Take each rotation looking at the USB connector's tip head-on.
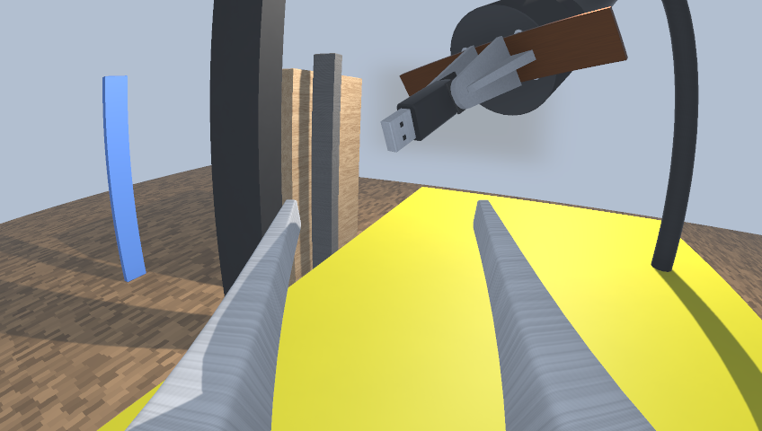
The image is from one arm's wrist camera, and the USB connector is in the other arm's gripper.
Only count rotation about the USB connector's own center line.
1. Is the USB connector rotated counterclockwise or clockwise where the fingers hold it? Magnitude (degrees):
Clockwise, 18°
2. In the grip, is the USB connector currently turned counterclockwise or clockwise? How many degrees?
Clockwise, 18°
